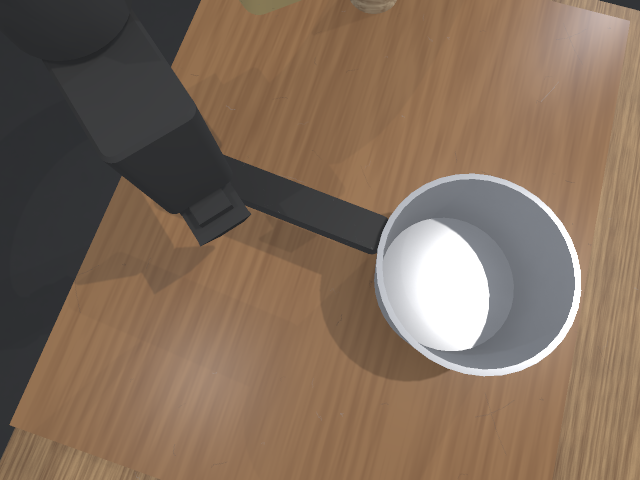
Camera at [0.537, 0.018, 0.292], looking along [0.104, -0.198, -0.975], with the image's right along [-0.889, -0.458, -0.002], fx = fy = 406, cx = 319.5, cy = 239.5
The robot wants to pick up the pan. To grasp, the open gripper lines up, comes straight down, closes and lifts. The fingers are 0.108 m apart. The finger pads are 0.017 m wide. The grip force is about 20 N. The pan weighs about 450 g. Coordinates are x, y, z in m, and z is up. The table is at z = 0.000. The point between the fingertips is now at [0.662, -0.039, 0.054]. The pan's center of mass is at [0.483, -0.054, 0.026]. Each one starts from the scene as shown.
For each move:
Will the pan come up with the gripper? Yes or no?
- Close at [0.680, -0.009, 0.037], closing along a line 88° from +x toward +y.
No
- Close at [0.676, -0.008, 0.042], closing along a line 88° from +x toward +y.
No
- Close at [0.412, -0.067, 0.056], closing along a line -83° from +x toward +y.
No
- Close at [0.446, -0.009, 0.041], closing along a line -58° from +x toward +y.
Yes
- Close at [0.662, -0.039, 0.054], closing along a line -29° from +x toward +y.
No
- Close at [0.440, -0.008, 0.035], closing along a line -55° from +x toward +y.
Yes
